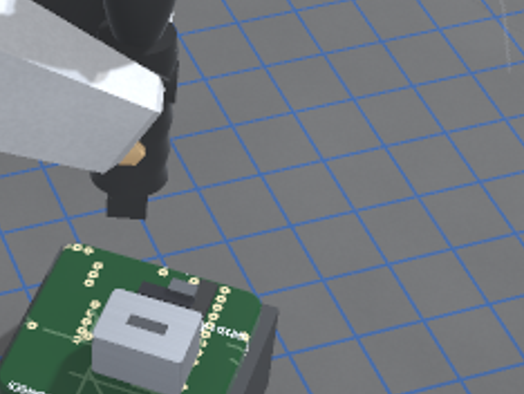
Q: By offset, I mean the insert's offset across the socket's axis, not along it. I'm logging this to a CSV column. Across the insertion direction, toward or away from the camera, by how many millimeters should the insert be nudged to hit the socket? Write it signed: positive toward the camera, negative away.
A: 1.6

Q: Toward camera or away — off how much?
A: 1.6 mm away from the camera.

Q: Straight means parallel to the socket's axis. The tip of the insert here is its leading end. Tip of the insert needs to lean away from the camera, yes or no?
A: Yes

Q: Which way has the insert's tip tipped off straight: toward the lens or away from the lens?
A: Toward the lens, by 3.2°.

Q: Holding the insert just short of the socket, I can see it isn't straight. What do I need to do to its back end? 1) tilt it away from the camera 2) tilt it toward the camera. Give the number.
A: 2

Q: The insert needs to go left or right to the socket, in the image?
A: Right

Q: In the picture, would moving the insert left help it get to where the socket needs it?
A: No

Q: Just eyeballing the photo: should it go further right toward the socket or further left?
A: It should go further right.

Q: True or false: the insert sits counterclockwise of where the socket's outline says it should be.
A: True.

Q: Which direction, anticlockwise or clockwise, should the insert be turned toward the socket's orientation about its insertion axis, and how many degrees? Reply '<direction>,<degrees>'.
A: clockwise,15.0
